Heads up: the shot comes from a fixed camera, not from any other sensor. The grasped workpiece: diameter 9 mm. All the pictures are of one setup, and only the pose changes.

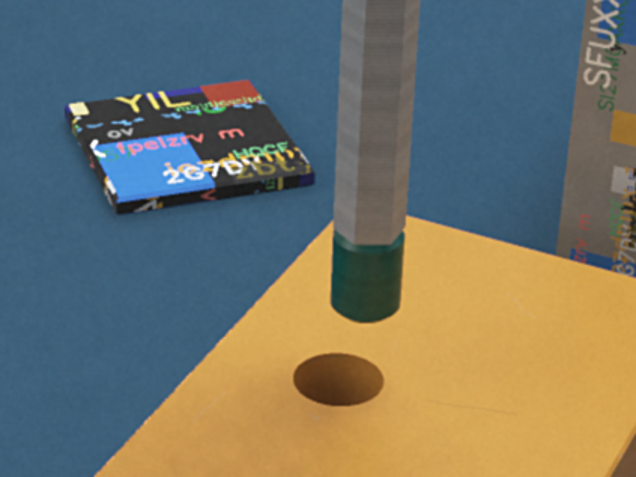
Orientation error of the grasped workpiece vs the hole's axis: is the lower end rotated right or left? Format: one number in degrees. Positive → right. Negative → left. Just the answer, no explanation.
0

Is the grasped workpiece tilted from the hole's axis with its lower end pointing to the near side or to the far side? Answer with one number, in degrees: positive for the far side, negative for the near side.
0

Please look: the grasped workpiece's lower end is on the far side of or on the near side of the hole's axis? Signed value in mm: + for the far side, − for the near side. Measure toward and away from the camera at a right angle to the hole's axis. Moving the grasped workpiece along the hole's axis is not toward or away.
1

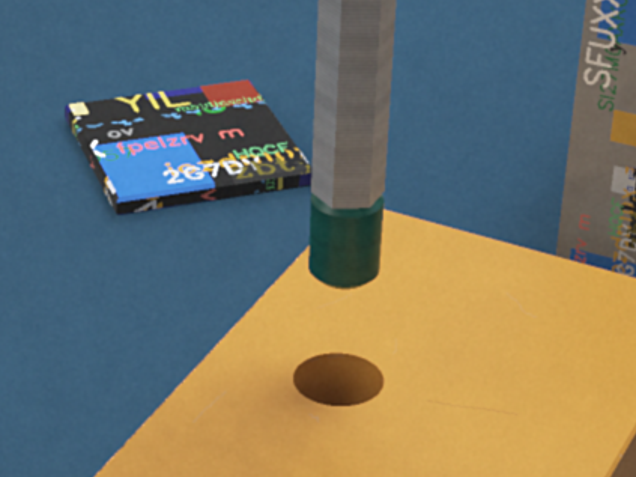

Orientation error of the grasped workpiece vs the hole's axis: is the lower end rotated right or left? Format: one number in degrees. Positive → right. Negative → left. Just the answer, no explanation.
0

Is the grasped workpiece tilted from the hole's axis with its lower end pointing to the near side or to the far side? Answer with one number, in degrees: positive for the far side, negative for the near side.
0

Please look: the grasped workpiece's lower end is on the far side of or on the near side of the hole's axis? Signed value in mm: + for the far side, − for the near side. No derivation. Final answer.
0

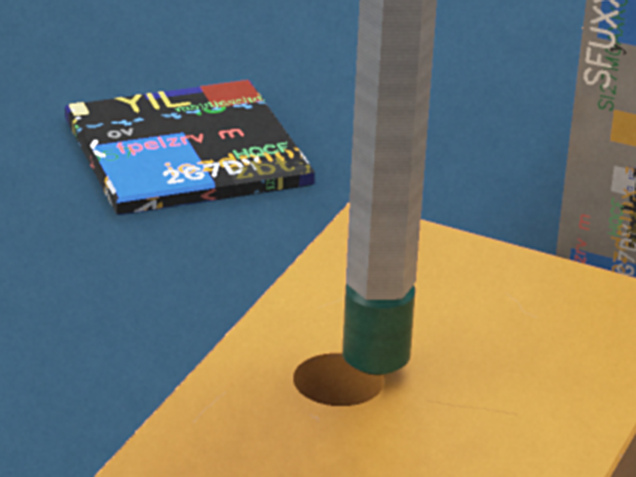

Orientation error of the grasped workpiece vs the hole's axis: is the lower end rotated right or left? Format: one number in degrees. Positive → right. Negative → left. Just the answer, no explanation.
0

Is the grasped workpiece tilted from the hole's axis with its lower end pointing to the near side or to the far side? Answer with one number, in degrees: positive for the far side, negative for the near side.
0

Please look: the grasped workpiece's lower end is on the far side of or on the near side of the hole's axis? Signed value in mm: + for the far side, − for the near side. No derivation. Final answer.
2

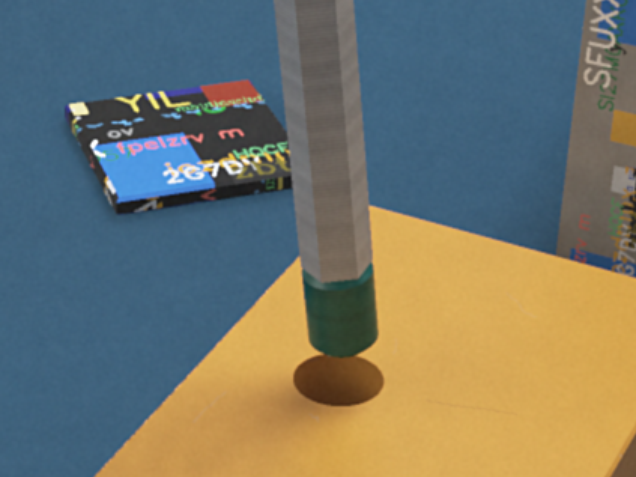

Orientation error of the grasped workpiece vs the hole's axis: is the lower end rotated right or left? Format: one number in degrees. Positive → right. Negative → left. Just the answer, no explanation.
6

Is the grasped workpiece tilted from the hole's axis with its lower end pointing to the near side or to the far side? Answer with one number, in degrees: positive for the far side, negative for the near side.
2

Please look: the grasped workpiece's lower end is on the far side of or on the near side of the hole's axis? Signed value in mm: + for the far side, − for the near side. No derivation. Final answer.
-2

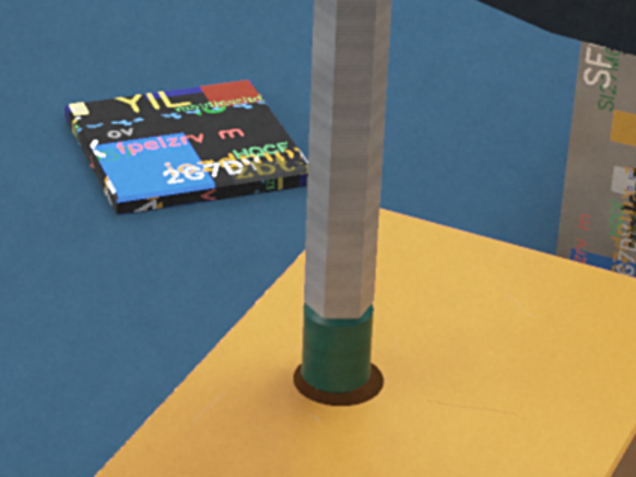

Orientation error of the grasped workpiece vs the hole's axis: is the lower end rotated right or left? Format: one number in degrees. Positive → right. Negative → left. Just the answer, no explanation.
0

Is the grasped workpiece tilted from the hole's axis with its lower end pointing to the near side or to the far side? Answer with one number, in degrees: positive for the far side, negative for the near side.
0

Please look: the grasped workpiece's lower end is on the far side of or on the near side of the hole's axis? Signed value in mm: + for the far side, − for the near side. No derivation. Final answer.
0
